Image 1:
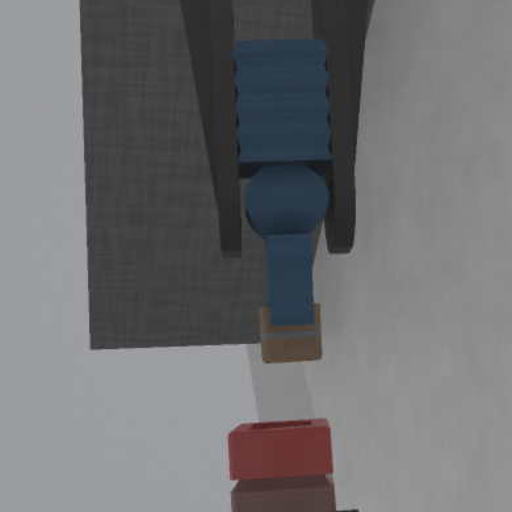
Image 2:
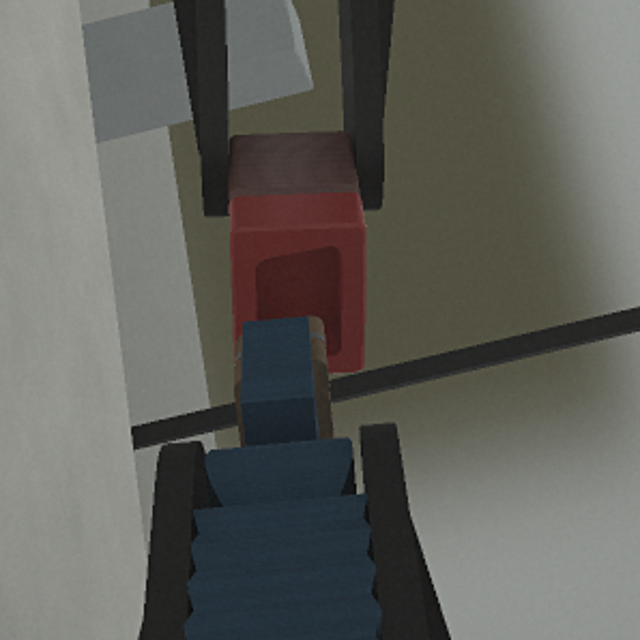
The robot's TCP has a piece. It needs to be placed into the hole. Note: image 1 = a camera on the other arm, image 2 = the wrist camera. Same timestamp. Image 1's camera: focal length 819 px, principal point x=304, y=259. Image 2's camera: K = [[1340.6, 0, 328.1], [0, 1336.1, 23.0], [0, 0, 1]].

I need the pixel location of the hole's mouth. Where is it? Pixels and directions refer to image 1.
x=281, y=424

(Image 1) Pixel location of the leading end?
x=290, y=358

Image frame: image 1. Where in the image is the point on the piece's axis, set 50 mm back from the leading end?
x=278, y=67

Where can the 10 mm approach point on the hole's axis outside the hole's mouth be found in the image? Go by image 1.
x=277, y=364

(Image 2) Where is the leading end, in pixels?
x=284, y=376

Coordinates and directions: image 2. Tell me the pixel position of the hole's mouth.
x=299, y=304

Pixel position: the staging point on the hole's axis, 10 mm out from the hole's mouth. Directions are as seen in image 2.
x=303, y=358

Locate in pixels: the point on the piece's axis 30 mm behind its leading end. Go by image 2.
x=289, y=568

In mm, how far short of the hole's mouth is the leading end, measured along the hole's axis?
10.8 mm

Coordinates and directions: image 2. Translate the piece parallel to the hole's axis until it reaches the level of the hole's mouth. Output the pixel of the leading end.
x=280, y=317

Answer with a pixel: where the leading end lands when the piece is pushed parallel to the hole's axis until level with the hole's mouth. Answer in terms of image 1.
x=295, y=423

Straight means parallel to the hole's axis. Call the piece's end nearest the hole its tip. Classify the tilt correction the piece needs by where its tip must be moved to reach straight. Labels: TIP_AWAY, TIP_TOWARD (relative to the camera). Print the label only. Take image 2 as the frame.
TIP_TOWARD

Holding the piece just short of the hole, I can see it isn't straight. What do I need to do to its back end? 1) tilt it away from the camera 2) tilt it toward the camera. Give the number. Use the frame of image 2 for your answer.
1

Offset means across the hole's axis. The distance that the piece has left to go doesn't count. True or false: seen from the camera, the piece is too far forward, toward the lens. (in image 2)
False

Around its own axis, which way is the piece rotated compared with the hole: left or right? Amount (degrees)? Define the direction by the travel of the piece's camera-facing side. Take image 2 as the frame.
Left, 4.1 degrees

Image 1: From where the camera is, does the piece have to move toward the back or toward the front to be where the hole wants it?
front

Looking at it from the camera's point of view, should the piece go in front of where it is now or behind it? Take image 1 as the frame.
front
